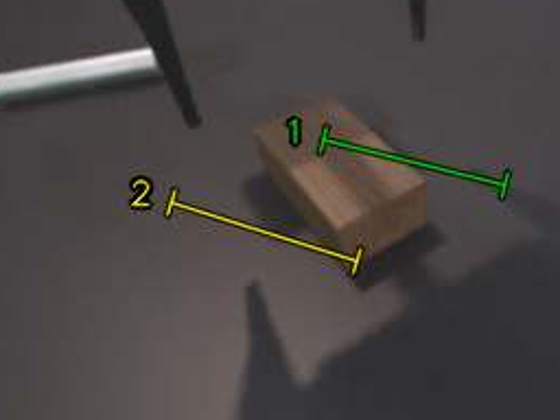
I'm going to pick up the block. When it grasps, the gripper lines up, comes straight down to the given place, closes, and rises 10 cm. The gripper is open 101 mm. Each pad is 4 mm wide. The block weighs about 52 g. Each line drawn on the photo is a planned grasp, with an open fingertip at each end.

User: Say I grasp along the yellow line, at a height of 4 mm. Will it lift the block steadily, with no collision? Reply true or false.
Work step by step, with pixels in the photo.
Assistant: Open fingertips: [171, 202] and [356, 261]
Way in: clear.
The fingers overlap it by 20 mm from their tips.
They only catch its edge, so the first finger pushes it aside.
Answer: false
